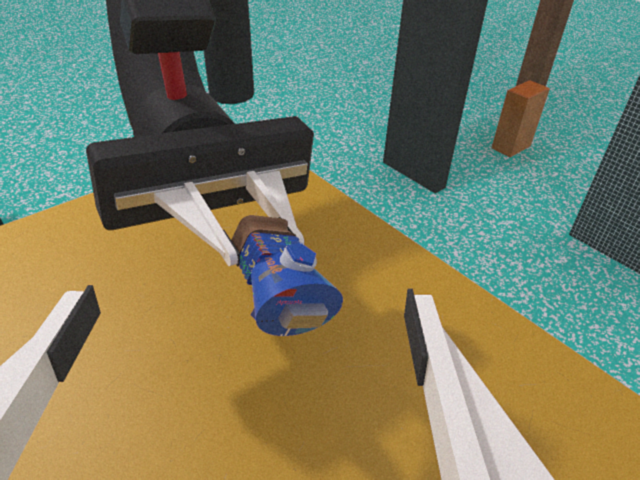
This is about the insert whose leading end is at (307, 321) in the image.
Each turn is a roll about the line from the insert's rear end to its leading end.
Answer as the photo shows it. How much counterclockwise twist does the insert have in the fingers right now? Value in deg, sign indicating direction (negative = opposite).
-19
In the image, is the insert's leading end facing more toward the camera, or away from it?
Toward
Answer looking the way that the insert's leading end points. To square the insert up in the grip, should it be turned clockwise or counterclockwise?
Clockwise
